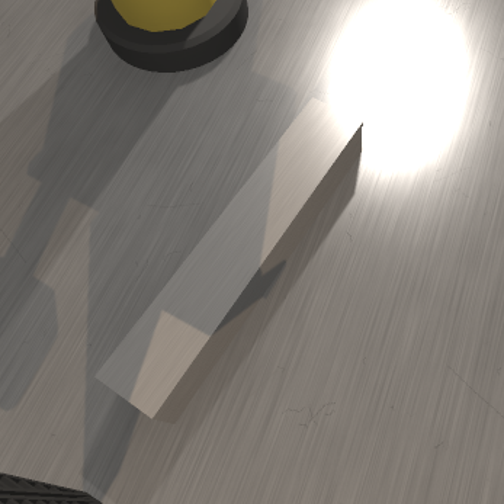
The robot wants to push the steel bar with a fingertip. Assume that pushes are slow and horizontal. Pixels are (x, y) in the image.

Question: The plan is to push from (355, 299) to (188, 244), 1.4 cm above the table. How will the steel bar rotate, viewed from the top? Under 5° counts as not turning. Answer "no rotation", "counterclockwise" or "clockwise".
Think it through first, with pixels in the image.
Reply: In the image, it goes mostly left.
The center of mass is at (249, 245).
The push's line passes below the center of mass.
Pushing left, below the center of mass, turns it clockwise.
Answer: clockwise
